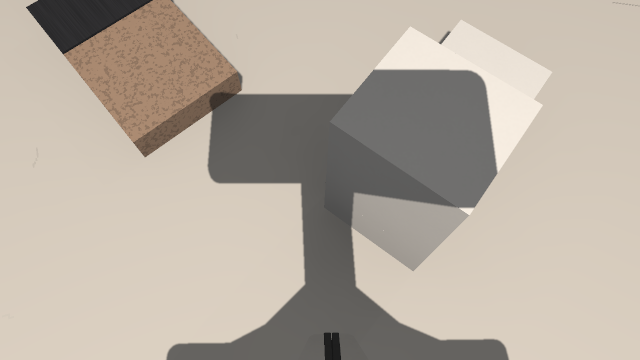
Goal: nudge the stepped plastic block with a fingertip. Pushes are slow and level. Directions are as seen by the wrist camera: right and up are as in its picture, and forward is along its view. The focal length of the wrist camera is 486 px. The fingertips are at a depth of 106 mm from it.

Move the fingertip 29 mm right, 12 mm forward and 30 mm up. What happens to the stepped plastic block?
It slides, and turns counterclockwise by about 10° (seen from above).

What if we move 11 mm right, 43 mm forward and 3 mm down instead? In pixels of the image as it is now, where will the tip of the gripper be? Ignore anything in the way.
[364, 304]

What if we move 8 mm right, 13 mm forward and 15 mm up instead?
[362, 263]

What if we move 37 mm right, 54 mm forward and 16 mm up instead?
[438, 239]
